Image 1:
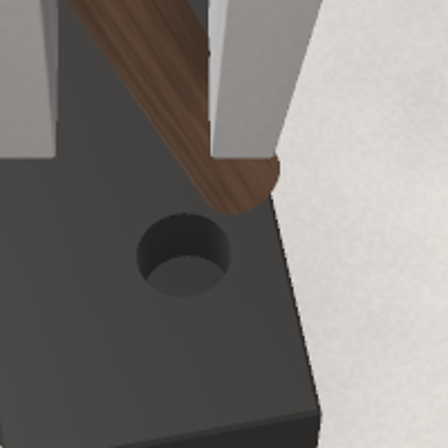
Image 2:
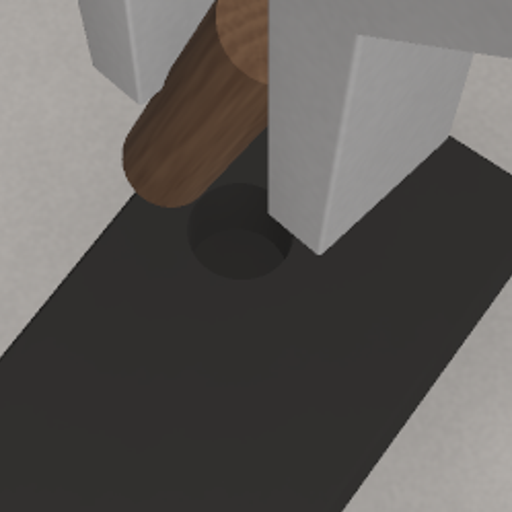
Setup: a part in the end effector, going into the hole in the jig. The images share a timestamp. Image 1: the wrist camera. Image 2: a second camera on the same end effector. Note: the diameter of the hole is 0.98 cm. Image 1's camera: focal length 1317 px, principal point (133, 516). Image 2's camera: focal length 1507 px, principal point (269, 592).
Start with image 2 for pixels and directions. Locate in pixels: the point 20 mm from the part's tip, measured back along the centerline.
(224, 89)
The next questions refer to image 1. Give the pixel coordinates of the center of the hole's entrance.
(183, 254)
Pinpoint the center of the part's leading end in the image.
(240, 177)
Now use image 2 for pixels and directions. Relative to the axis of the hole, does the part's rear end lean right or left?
Right
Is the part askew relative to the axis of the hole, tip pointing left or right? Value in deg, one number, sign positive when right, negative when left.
-13
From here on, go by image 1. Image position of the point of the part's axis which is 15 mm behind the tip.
(181, 83)
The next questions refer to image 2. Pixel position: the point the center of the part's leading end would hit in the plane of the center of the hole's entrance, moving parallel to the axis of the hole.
(169, 211)
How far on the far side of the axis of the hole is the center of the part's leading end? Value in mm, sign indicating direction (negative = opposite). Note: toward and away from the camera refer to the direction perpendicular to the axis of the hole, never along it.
1.8
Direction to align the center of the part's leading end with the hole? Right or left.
Right
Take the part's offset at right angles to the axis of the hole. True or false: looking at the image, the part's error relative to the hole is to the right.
False
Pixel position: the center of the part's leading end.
(168, 160)
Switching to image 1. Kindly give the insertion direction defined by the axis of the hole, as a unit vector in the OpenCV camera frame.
[0.08, 0.32, 0.94]
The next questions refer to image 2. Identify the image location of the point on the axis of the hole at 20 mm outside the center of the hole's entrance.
(249, 106)
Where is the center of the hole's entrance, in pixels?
(240, 231)
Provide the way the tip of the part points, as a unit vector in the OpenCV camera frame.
[-0.27, -0.02, 0.96]
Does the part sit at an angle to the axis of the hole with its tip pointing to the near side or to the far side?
Far side
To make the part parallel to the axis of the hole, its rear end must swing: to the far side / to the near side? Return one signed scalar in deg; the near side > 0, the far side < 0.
-16
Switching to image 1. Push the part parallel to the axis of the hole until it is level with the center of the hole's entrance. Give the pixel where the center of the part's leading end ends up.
(241, 224)
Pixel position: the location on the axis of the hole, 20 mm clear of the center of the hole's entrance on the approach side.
(173, 139)
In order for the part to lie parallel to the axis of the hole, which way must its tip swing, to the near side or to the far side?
Far side
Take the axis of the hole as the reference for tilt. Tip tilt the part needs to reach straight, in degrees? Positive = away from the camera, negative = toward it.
+3°
